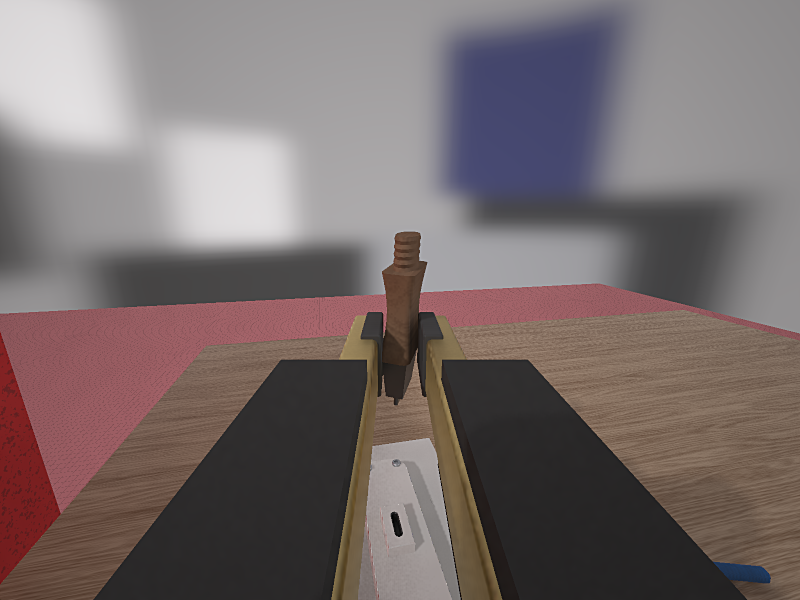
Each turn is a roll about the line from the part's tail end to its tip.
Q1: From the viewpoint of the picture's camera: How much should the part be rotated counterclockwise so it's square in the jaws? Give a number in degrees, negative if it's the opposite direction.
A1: +15
